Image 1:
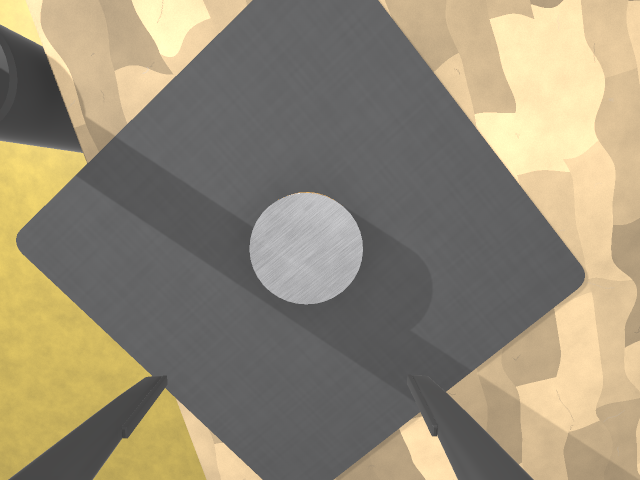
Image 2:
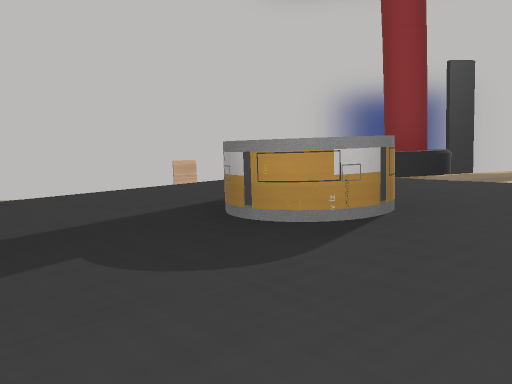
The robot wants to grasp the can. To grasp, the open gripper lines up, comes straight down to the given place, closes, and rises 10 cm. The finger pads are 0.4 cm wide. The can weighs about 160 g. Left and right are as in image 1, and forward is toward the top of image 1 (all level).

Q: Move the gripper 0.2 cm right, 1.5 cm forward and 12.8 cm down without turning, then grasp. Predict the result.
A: It's held firmly, and lifts cleanly.
